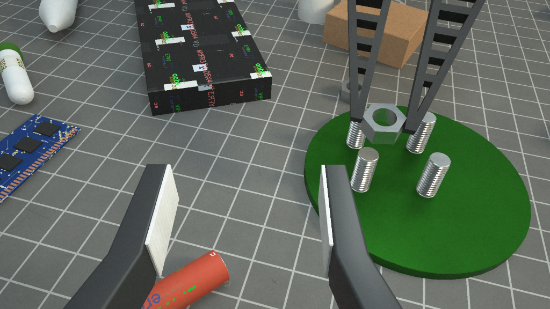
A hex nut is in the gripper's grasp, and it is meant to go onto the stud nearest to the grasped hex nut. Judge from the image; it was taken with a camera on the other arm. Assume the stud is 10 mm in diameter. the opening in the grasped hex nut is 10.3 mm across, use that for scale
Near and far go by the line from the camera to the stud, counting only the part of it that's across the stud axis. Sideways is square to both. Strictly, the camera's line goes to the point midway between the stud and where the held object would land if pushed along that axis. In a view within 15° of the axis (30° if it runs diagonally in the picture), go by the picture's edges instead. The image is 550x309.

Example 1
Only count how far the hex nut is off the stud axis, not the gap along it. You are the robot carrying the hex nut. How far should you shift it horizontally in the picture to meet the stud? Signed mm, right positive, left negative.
-2 mm

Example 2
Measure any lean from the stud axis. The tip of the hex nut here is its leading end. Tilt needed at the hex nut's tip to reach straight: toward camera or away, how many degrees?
Toward, 9°
